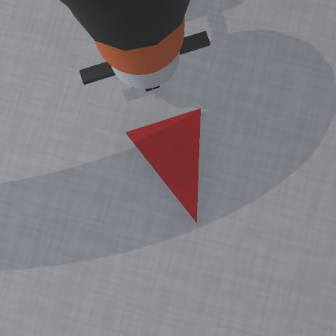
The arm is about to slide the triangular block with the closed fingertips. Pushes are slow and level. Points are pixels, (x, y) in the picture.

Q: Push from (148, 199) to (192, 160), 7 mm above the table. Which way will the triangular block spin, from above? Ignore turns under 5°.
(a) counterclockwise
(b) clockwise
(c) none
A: a
